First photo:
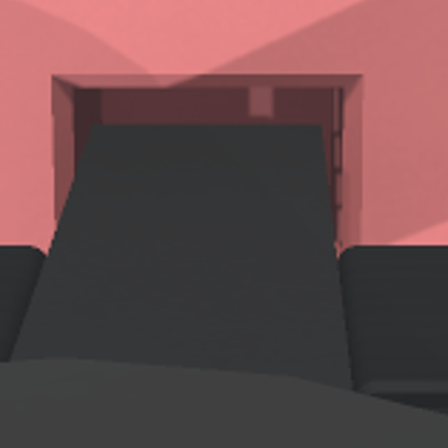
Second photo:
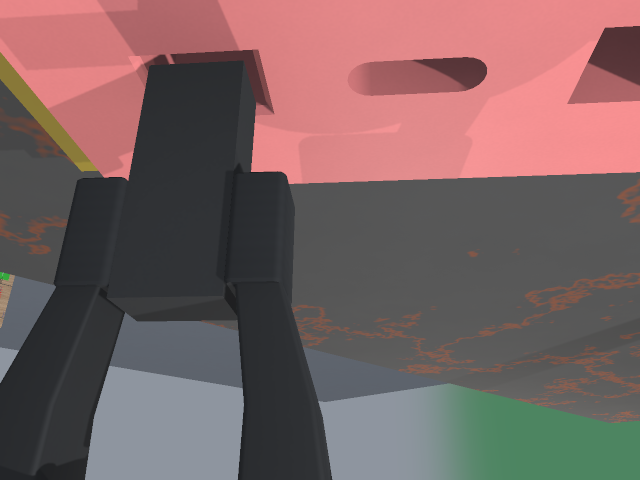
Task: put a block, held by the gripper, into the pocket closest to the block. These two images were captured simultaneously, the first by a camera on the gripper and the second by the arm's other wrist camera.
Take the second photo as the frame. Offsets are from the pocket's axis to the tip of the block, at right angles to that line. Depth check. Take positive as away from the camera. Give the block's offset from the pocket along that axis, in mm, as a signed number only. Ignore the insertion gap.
-0.9
